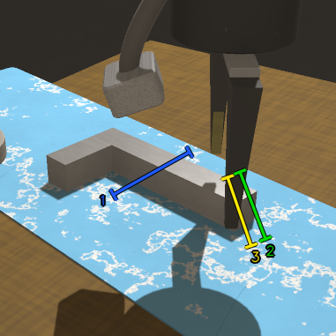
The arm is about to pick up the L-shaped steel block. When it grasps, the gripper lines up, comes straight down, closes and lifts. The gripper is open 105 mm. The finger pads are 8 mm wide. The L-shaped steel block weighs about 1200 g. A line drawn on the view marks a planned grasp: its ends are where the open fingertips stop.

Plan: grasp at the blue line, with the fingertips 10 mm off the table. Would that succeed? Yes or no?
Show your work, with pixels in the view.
Open fingertips: (113, 194) and (189, 152)
Way in: clear.
The fingers overlap it by 17 mm from their tips.
Width at the pads: 26 mm
Once gripped, the pads press on it head-on.
Weight: about 1200 g
Center of mass: (146, 172), 9 mm horizontally from the middle of where it's gripped
The pads can hold that.
Answer: Yes
